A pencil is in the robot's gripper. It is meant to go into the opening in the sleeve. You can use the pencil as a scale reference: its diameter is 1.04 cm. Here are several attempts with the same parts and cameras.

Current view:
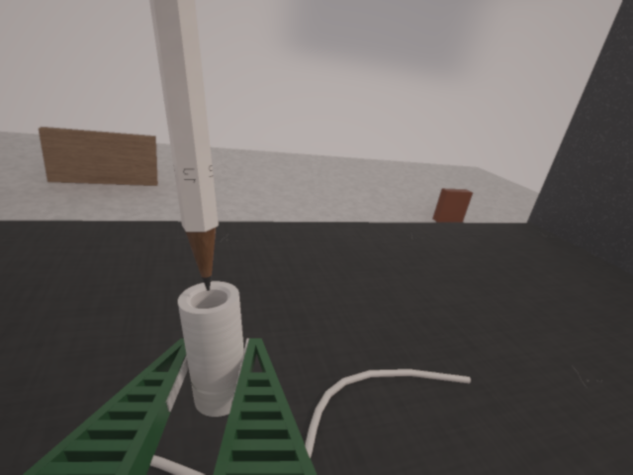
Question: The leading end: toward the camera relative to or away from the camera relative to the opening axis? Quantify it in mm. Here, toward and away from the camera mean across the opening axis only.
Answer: 0.0 mm
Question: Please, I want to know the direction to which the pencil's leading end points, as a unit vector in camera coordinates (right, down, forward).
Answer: [-0.02, 0.92, 0.40]

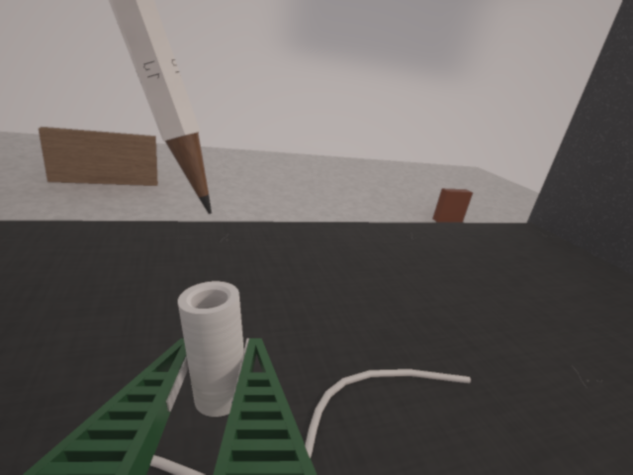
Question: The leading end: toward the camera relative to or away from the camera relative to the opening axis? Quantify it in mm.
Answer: Toward, 2.1 mm
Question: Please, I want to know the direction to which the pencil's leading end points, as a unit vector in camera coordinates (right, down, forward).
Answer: [0.25, 0.91, 0.32]

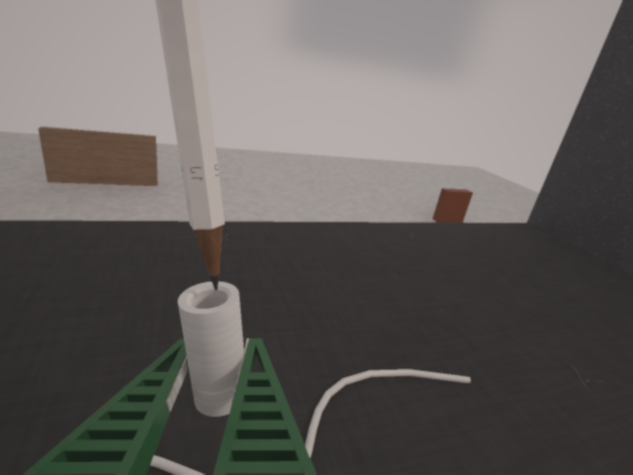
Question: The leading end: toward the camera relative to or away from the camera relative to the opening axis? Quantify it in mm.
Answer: Away, 1.1 mm
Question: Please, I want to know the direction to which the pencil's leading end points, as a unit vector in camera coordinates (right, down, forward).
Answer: [0.03, 0.94, 0.33]

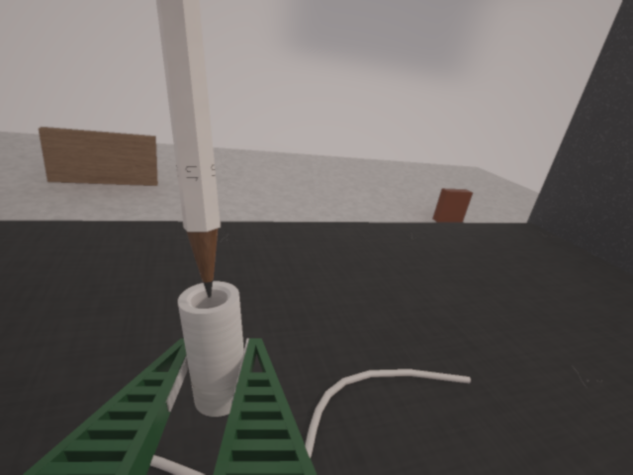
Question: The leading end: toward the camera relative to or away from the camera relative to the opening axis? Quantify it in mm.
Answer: Toward, 4.4 mm
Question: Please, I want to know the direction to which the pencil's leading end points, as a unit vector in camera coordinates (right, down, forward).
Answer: [0.01, 0.96, 0.28]

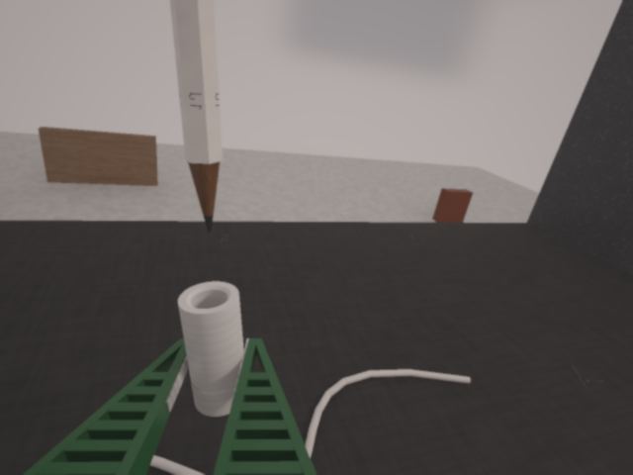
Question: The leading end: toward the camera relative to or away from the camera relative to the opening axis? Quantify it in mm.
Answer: Away, 4.1 mm
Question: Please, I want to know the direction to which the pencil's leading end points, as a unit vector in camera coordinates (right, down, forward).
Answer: [-0.05, 0.91, 0.40]

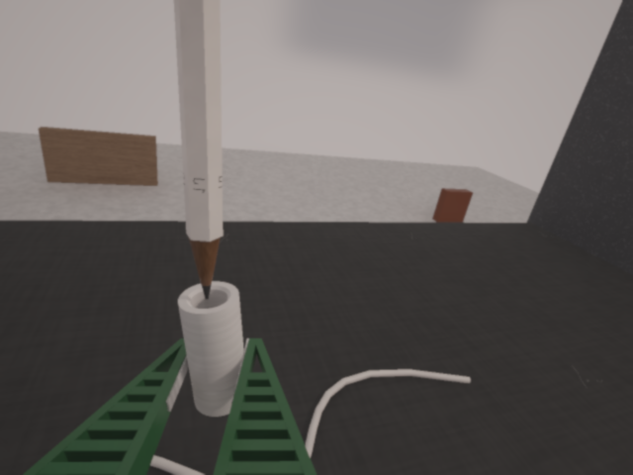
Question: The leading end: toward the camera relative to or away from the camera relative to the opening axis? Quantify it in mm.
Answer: Toward, 1.3 mm
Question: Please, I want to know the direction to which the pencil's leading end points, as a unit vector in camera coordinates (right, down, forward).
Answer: [-0.09, 0.92, 0.39]

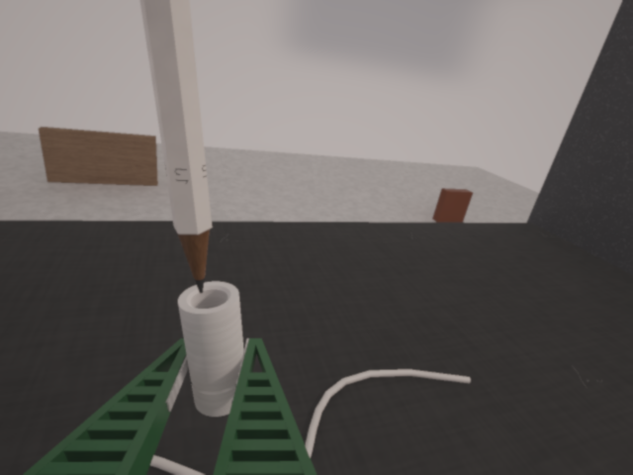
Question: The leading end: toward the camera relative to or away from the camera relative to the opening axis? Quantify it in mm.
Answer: Toward, 3.2 mm
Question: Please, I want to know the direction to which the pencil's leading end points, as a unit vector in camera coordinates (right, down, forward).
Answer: [-0.04, 0.90, 0.44]

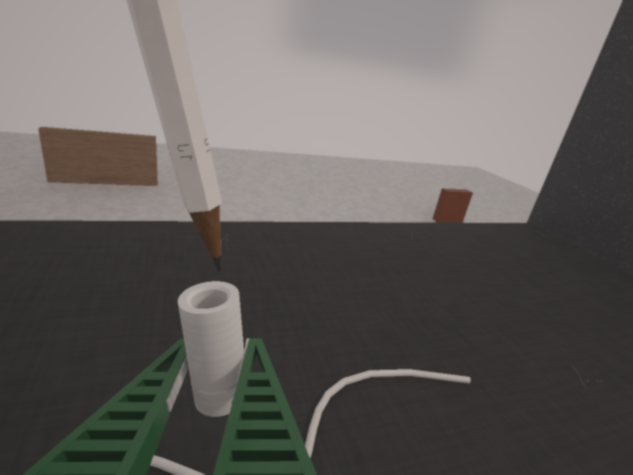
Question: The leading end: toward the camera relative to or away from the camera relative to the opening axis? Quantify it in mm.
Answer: Toward, 2.2 mm
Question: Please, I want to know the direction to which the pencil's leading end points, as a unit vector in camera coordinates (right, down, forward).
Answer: [0.07, 0.87, 0.49]
